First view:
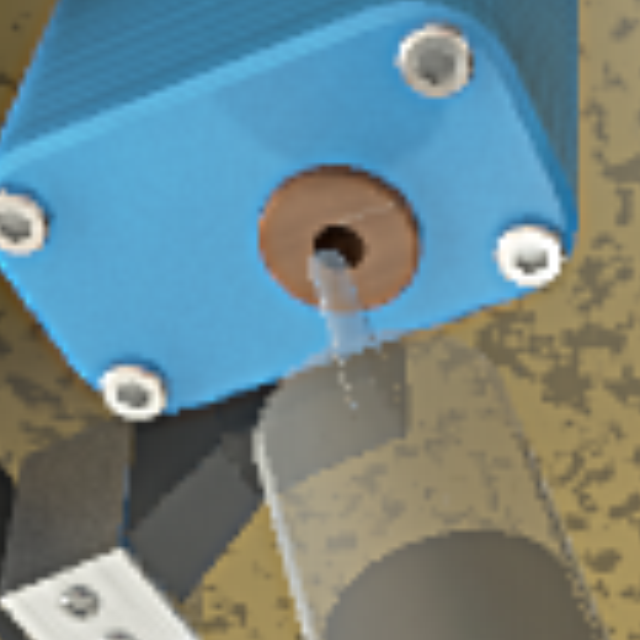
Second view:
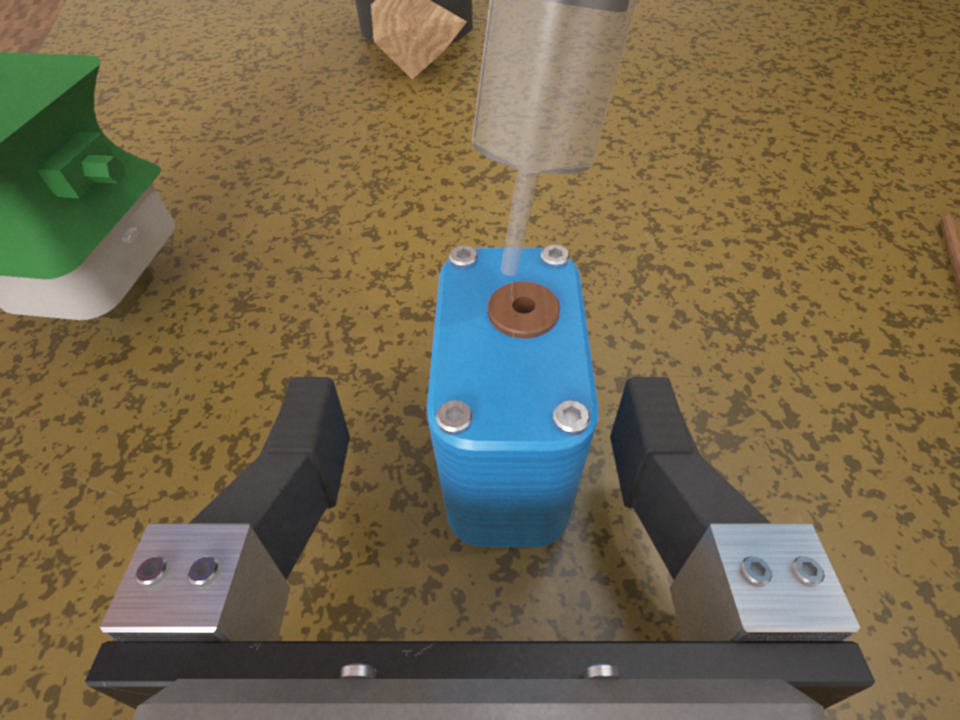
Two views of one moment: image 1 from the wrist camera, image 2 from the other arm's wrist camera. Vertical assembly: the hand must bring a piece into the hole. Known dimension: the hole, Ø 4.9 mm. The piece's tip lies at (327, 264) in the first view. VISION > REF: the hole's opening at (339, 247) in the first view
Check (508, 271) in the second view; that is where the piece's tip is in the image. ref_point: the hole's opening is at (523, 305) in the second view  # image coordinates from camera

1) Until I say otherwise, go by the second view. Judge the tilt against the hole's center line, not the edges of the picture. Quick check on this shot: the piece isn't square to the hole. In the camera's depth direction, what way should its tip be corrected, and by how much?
Away from the camera, 15°
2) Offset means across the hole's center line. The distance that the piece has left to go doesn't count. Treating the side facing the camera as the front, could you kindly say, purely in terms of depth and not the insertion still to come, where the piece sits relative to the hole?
Behind it
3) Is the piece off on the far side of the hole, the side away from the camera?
Yes
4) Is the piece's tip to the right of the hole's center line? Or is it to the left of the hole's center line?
Left
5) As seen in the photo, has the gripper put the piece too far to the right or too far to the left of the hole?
It has put it too far to the left.
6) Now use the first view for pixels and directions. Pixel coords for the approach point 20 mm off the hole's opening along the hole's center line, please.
(317, 376)
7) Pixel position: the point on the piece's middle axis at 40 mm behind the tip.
(434, 575)
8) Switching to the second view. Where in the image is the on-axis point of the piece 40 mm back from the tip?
(554, 39)
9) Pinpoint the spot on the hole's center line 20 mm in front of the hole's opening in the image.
(528, 227)
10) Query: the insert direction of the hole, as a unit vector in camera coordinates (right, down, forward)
[0.03, 0.61, 0.79]
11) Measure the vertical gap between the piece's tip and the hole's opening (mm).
8.2 mm
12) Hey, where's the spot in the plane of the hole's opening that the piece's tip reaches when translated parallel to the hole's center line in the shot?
(508, 300)
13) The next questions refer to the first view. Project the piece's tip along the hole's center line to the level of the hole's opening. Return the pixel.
(336, 214)
